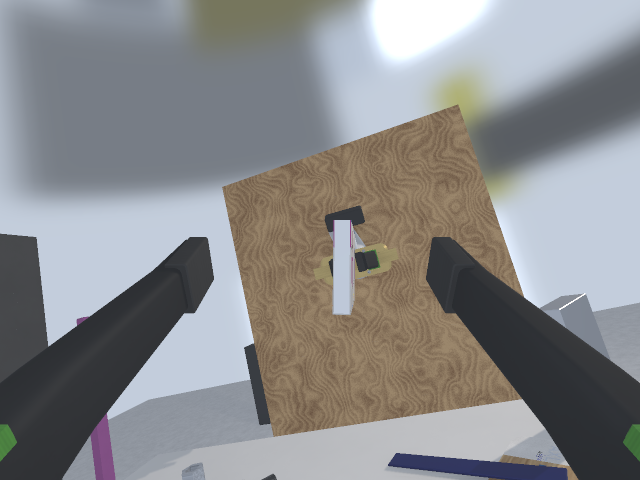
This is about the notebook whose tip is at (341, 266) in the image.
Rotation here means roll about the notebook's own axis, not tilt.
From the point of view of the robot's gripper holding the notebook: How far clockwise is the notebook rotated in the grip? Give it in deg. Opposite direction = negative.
-15.1

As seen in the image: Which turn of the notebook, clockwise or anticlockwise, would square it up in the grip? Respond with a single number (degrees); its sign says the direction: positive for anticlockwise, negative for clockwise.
15.1

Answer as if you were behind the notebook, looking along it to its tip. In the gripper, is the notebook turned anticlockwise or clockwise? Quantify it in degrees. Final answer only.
15.1° anticlockwise
